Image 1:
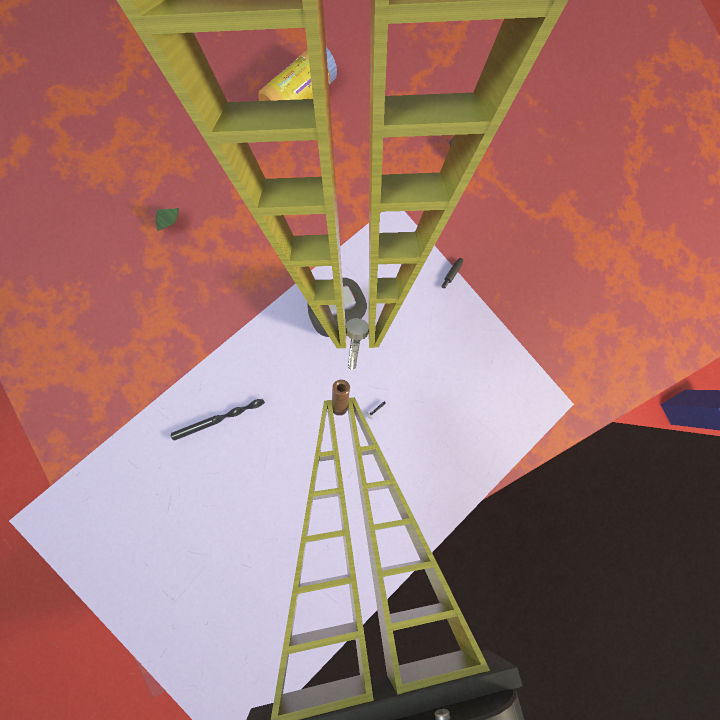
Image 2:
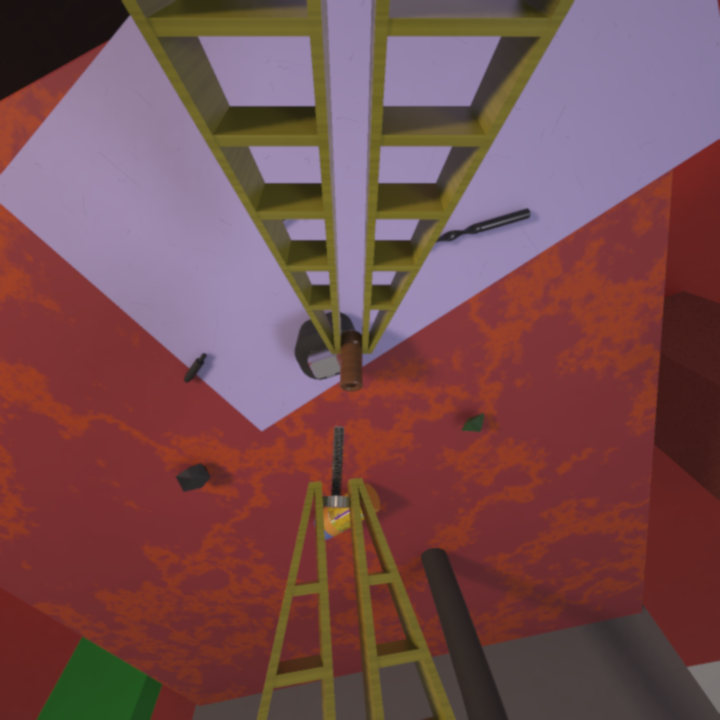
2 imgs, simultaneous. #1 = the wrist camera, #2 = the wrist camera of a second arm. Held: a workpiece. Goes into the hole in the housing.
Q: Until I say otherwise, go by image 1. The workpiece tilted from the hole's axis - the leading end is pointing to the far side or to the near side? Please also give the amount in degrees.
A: 4 degrees to the near side

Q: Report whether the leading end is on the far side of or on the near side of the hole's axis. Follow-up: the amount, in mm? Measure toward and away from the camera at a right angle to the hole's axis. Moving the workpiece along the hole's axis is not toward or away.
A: 1.8 mm to the far side

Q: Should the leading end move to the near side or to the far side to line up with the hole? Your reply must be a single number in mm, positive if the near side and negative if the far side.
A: 1.8
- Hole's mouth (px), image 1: (341, 386)
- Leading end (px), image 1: (351, 366)
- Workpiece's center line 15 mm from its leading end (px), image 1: (354, 344)
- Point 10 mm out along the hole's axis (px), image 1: (342, 375)
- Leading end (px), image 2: (339, 427)
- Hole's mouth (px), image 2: (351, 387)
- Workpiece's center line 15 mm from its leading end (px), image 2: (337, 471)
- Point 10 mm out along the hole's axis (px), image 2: (351, 412)
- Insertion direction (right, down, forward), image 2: [0.00, -0.87, 0.50]
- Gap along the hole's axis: 15.5 mm
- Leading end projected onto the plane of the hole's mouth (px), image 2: (340, 388)
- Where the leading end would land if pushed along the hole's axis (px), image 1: (349, 384)

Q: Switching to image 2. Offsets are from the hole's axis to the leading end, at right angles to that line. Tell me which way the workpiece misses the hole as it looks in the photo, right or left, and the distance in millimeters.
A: Left, 4.2 millimeters

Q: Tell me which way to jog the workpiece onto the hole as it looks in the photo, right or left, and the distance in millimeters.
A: Right, 4.2 millimeters
